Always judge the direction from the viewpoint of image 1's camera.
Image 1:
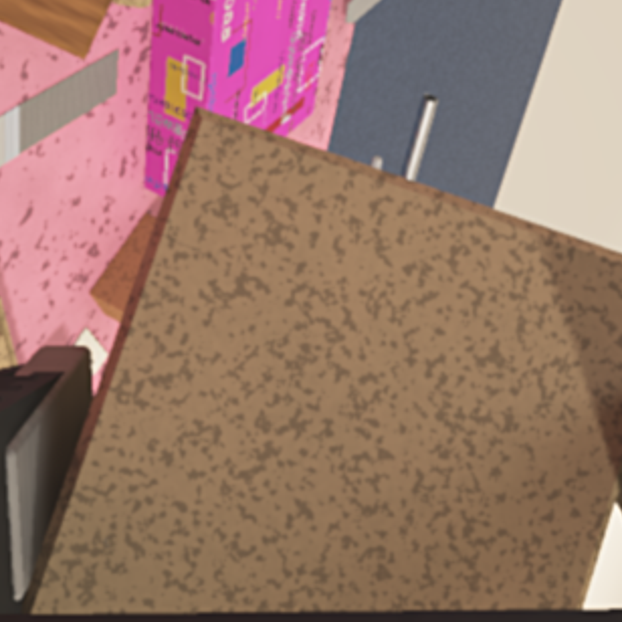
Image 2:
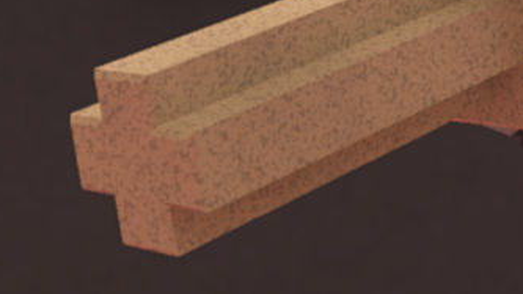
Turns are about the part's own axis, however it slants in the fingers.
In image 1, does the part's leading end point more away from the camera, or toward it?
Away

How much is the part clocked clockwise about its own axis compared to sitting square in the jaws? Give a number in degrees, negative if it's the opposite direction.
19

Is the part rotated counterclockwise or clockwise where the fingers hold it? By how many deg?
Clockwise, 19°
